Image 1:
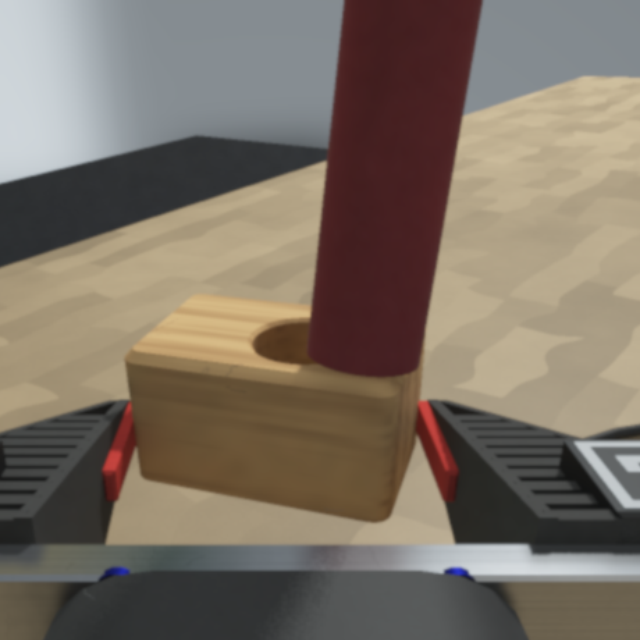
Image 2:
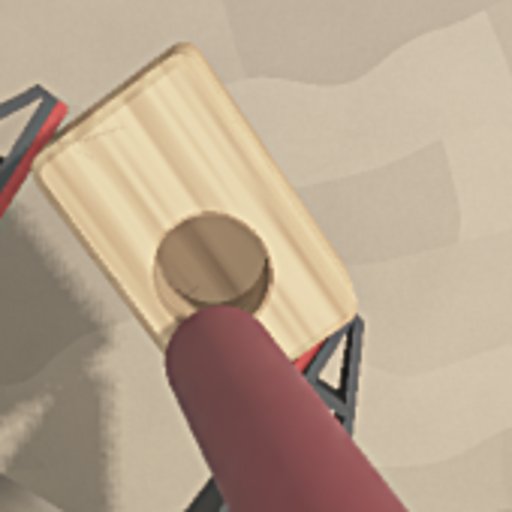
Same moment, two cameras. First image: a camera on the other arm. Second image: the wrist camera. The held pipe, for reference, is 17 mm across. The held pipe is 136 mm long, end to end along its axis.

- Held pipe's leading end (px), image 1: (362, 356)
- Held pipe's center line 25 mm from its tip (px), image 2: (247, 405)
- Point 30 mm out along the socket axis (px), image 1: (304, 146)
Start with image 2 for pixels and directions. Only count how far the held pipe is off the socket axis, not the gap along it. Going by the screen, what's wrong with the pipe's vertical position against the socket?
It's low
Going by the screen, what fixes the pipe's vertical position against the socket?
Bring it higher
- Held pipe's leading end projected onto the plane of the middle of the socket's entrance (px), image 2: (221, 360)
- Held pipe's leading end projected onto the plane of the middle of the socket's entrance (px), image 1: (362, 364)
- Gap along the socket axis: 1.4 mm
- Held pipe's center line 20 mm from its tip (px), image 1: (381, 221)
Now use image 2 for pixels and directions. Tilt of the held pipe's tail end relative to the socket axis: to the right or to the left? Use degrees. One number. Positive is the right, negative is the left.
8
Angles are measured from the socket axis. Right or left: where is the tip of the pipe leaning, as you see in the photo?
left
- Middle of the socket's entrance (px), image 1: (304, 339)
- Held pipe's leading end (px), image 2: (221, 362)
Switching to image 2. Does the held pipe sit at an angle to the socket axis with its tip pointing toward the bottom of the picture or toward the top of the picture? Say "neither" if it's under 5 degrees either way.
neither
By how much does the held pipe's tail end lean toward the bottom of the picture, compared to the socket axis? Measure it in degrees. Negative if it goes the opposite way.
-1
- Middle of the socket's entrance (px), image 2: (211, 275)
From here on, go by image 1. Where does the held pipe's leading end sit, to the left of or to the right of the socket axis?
Right
